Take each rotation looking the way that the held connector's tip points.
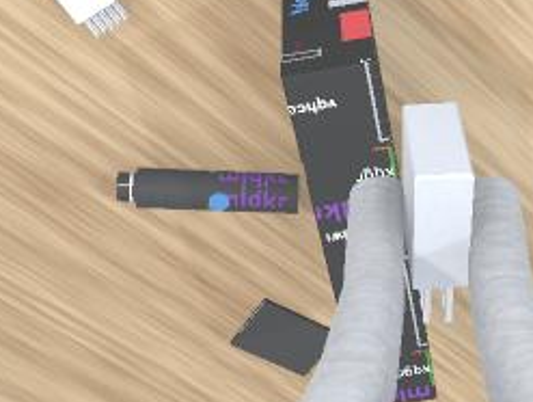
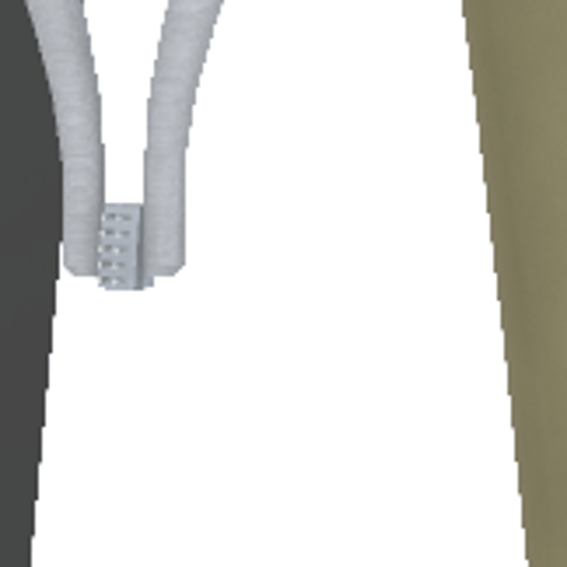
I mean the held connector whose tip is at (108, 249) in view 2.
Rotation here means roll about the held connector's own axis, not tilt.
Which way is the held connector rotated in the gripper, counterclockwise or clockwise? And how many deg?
Counterclockwise, 5 deg
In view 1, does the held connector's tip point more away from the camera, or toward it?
Away
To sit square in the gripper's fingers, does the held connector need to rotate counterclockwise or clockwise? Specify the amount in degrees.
Clockwise, 5 deg
